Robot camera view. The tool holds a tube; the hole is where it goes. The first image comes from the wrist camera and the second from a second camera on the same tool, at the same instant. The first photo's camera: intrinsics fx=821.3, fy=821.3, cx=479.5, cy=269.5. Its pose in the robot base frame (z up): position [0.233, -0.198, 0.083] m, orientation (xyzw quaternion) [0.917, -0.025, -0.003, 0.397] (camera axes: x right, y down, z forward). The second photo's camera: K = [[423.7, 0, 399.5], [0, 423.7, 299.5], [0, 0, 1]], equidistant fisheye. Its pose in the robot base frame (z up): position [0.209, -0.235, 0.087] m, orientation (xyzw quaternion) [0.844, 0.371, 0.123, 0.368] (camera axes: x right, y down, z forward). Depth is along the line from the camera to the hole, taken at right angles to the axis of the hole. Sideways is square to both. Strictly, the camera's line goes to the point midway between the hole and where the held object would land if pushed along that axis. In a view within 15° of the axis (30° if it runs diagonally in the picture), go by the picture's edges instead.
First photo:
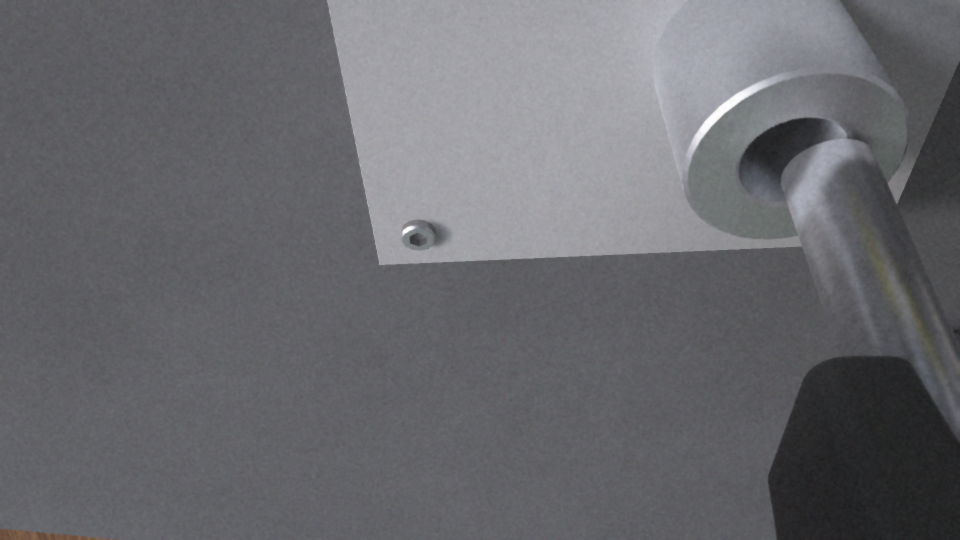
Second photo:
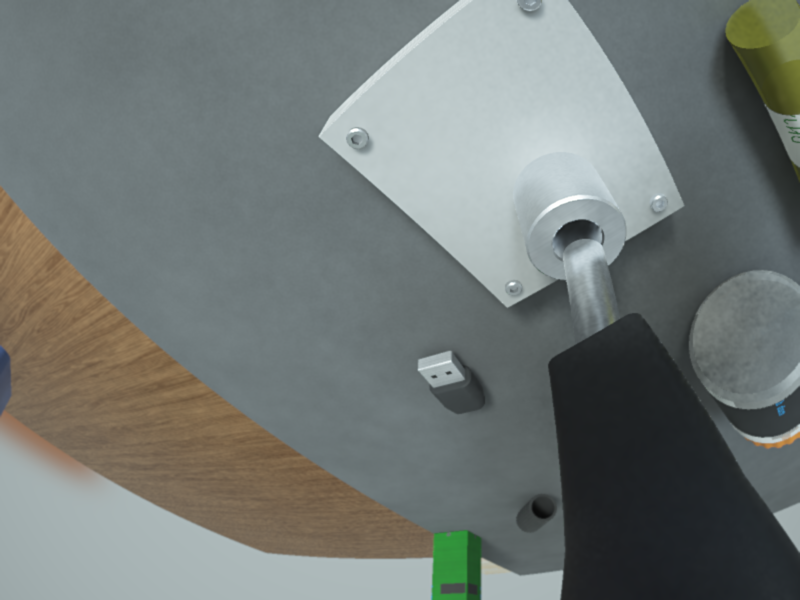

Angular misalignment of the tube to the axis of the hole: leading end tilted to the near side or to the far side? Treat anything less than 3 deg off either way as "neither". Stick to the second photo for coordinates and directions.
neither
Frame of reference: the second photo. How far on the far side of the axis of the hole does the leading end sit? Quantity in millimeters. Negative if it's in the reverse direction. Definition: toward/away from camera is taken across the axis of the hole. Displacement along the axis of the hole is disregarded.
2.8
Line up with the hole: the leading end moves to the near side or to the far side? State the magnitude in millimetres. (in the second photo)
Near side, 2.8 mm
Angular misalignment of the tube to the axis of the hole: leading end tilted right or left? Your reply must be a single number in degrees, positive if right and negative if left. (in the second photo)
6
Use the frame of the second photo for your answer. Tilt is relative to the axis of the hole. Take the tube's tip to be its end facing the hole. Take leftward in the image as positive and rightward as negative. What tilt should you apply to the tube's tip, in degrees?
6°
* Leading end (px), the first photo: (827,171)
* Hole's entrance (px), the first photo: (794,164)
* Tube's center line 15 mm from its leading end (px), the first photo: (883,316)
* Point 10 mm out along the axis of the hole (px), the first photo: (830,246)
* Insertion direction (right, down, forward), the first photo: [-0.01, -0.73, 0.68]
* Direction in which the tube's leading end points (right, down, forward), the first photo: [-0.03, -0.80, 0.59]
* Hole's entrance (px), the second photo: (578,242)
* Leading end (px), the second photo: (583,254)
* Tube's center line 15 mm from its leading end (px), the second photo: (596,321)
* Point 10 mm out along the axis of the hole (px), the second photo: (592,280)
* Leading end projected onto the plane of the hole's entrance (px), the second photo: (582,252)
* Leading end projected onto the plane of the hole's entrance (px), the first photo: (825,166)
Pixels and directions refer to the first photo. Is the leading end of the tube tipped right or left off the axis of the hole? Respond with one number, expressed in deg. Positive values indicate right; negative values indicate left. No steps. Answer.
3
